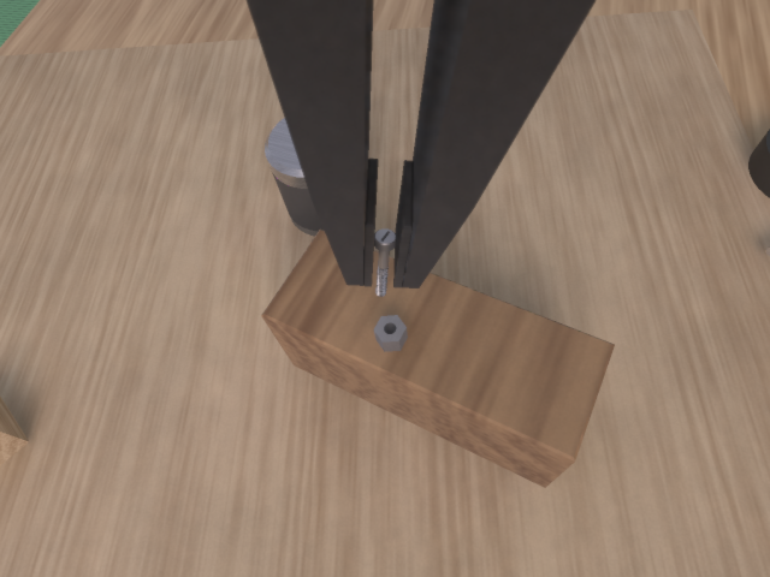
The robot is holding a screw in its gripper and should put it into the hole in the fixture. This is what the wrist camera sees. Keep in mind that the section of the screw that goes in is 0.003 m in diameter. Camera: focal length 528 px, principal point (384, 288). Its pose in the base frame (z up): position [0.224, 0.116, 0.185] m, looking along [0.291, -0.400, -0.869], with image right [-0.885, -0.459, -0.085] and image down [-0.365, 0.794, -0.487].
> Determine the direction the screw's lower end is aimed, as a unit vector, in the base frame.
[0.06, 0.19, -0.98]
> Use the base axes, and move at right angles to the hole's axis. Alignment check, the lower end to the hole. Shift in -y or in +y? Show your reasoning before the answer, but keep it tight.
Move right ≈ 0.6 mm, along [-0.80, -0.60, 0.00]
Move away from the camera ≈ -10.3 mm, along [0.60, -0.80, 0.00]
y: 0.6 × -0.6 + -10.3 × -0.8 = 7.9 mm
Answer: +y
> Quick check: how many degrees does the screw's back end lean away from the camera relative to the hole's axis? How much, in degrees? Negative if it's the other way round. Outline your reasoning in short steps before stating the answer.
Lower end at (381, 292)
20 mm back along its center line: (384, 246)
If it were straight, that would be at (373, 255)
The difference has a component of 7.6 px away from the camera
At about 3.26 px/mm, that's 7.6 / 3.26 = 2.3 mm
Its back end leans asin(2.3 / 20) = 7° that way, so its lower end points towards the camera
Answer: 7
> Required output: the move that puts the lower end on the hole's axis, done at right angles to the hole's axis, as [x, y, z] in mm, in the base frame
[-6.7, 7.9, 0.0]
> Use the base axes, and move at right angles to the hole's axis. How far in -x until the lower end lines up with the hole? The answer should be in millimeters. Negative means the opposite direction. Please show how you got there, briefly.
Move right ≈ 0.6 mm, along [-0.80, -0.60, 0.00]
Move away from the camera ≈ -10.3 mm, along [0.60, -0.80, 0.00]
x: 0.6 × -0.8 + -10.3 × 0.6 = -6.7 mm
Answer: 6.7
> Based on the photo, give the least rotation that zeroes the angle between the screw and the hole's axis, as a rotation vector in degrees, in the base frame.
[-11, 3, 0]
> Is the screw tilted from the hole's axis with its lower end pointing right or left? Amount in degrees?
left, 9°
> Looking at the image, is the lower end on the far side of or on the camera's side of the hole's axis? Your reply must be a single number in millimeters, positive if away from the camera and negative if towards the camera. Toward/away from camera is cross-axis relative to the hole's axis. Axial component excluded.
10.3
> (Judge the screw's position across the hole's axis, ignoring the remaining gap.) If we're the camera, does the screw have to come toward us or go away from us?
toward us
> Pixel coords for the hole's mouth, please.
(390, 328)
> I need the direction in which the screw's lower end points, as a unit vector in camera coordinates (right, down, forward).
[-0.05, 0.61, 0.79]
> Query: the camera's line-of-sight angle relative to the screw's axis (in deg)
37°
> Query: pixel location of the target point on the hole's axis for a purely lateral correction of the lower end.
(389, 324)
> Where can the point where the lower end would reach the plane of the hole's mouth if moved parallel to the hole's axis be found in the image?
(381, 297)
